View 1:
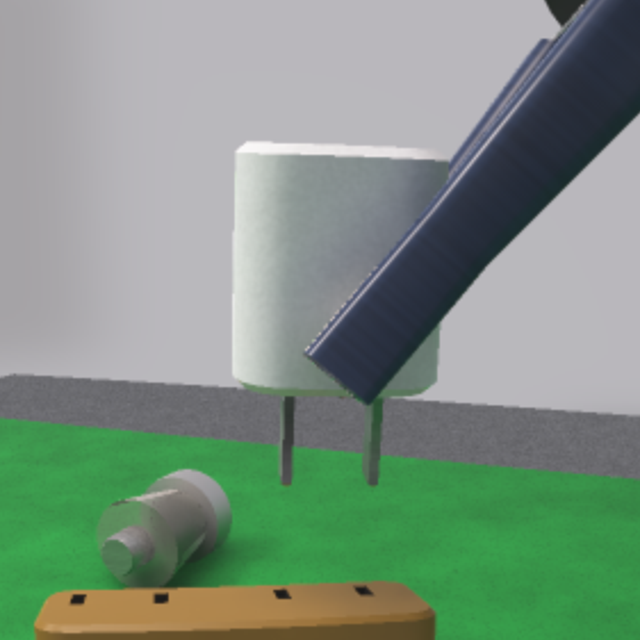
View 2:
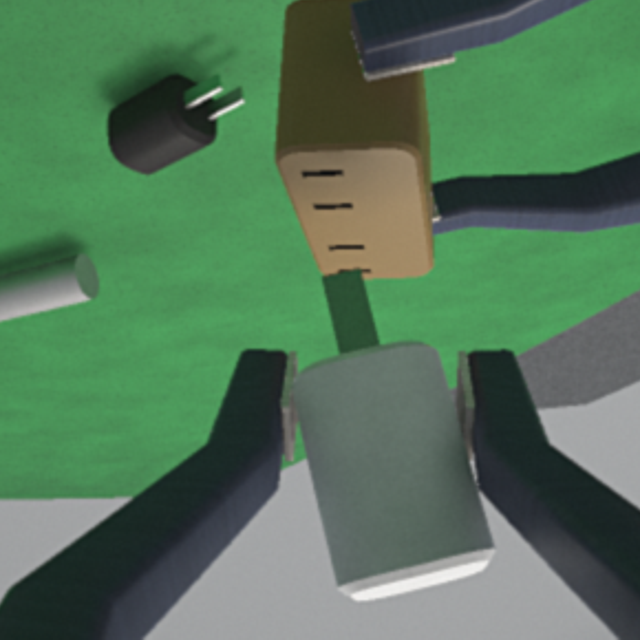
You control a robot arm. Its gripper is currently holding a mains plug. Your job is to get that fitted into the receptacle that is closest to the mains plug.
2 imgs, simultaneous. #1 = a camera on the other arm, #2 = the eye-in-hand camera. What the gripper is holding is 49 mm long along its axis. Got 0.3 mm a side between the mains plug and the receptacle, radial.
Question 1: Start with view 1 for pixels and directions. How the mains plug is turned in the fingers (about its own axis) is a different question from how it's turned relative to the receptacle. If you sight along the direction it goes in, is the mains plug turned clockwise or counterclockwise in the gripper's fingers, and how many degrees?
Counterclockwise, 3 degrees
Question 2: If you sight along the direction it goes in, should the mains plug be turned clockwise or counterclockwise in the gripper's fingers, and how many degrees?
Clockwise, 3 degrees
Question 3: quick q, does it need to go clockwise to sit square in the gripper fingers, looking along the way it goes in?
yes
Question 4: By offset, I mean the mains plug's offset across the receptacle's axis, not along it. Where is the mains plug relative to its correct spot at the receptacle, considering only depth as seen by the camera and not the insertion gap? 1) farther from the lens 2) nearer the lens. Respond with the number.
2
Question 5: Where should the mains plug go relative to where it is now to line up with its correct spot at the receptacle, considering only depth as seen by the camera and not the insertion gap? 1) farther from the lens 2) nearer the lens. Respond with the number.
1
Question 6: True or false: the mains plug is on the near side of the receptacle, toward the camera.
True
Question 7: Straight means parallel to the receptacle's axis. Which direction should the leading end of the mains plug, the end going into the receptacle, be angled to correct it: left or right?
right
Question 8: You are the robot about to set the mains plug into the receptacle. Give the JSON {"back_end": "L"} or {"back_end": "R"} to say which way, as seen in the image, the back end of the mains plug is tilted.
{"back_end": "R"}
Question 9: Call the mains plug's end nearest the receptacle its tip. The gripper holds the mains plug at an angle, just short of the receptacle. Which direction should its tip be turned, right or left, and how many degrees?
Right, 3 degrees
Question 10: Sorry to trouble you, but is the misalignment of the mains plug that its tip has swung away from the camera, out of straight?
Yes
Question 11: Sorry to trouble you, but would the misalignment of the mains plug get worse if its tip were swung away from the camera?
Yes
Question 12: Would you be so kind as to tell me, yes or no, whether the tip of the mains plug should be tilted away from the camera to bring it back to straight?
No
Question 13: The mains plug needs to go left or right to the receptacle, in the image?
Left
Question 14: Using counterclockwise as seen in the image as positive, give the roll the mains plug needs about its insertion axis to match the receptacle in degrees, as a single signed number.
3
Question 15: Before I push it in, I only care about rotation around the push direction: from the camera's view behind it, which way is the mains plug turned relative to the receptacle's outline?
Clockwise
